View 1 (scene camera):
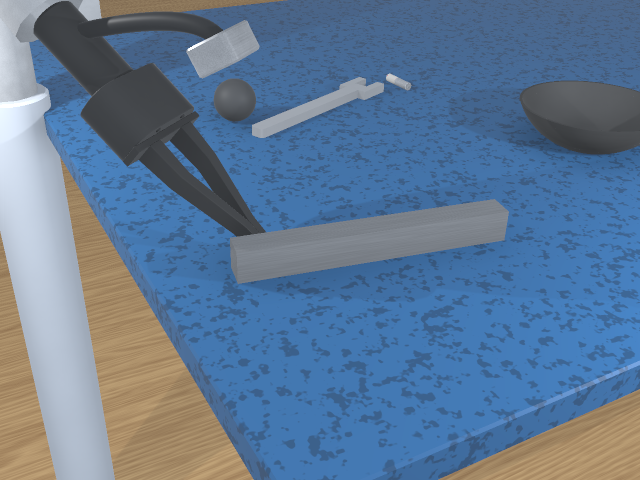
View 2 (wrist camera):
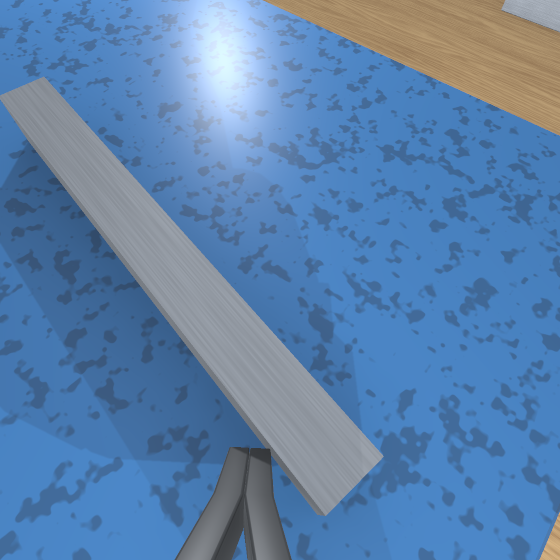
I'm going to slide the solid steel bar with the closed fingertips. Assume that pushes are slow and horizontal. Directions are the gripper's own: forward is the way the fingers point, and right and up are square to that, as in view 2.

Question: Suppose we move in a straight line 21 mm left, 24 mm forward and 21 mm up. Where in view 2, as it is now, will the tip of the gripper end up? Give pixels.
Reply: (200, 369)

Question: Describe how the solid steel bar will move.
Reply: It slides along with almost no turn.

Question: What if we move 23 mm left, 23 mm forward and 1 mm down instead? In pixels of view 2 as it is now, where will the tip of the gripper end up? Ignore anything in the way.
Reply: (196, 419)

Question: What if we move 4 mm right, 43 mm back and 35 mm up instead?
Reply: (247, 490)
